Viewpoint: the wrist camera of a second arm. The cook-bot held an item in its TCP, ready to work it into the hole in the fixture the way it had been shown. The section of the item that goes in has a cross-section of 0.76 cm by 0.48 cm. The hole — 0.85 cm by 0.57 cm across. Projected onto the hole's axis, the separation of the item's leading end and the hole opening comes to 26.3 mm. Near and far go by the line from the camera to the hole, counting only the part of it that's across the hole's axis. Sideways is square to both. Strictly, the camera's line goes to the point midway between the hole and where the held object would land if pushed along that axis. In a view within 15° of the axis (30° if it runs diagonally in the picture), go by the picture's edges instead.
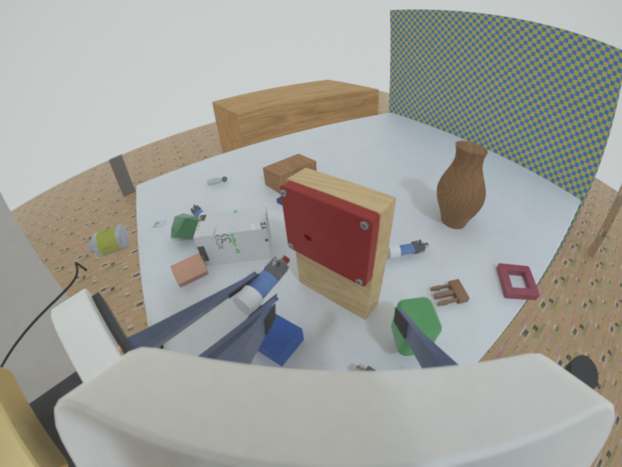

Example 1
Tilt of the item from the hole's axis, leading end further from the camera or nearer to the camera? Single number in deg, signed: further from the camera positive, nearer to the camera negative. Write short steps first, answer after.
If it were straight, the item would be seen about 62° from end-on
It's seen about 57° from end-on
Its tail end leans 62 - 57 = 5° nearer to the camera, so its leading end points further from the camera
=> 5

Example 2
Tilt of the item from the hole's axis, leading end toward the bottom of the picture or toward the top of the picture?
up

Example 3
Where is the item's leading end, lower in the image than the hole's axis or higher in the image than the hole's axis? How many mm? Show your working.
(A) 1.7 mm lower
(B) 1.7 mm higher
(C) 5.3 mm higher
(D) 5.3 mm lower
Leading end at (286, 258), hole at (307, 237)
Gap along the axis ≈ 26.3 mm
Pushed straight in, it lands at (307, 240)
Its miss has a component of 2.0 px toward the bottom of the picture
Scale that way ≈ 1.21 px/mm
Offset = 2.0 / 1.21 = 1.7 mm
=> A

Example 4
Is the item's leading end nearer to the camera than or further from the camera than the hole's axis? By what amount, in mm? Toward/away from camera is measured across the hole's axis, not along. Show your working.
Leading end at (286, 258), hole at (307, 237)
Gap along the axis ≈ 26.3 mm
Pushed straight in, it lands at (307, 240)
Its miss has a component of 1.3 px further from the camera
Scale that way ≈ 0.67 px/mm
Offset = 1.3 / 0.67 = 1.9 mm
=> 1.9 mm further

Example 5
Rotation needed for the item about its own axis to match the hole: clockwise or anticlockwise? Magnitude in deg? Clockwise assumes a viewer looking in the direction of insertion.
Can't tell exactly from this view: somewhere between 14 deg anticlockwise and 60 deg anticlockwise. A closer look or another angle would help.
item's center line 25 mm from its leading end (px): (267, 279)
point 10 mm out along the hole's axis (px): (299, 244)
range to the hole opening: 23.0 cm
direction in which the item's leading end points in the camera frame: [0.51, -0.56, 0.65]
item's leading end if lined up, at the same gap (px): (285, 255)
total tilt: 9 deg
